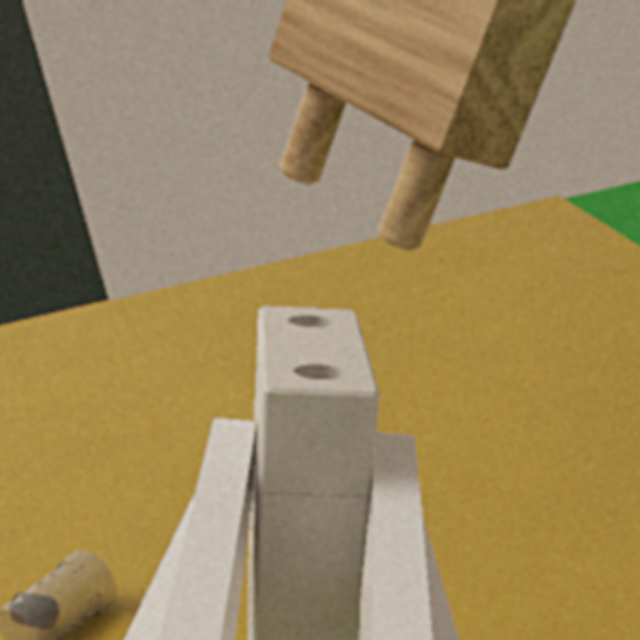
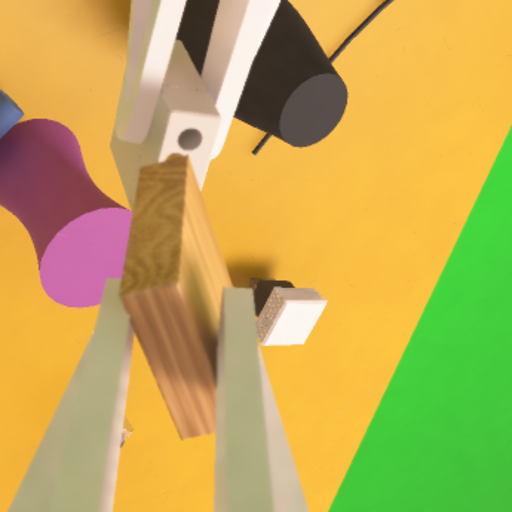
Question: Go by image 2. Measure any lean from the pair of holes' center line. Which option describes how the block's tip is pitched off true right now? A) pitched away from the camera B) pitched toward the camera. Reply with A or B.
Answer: A
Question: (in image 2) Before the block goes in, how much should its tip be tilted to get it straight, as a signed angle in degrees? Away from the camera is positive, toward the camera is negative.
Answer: -10°
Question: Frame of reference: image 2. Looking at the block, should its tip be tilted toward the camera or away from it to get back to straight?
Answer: toward
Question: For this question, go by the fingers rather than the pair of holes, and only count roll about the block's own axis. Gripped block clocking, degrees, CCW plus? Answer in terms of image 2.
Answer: +21°
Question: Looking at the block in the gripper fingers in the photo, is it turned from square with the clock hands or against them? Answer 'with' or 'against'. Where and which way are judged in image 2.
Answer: against
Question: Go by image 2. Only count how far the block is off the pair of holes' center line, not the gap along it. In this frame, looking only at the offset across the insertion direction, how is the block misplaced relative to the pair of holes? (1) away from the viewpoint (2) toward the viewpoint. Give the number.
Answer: 2
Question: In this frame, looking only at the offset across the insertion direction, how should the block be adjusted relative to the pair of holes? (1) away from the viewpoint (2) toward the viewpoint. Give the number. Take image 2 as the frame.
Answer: 1
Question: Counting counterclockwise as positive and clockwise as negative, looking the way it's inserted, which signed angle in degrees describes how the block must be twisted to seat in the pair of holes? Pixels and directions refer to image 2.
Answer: -32°
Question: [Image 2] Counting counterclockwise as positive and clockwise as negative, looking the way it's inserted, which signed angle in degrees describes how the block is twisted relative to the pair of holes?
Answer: 32°
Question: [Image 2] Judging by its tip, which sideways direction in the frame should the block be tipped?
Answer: Left
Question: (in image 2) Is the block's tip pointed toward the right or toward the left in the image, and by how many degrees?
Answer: Toward the right, 13°
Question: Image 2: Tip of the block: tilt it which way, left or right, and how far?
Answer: 13° to the left
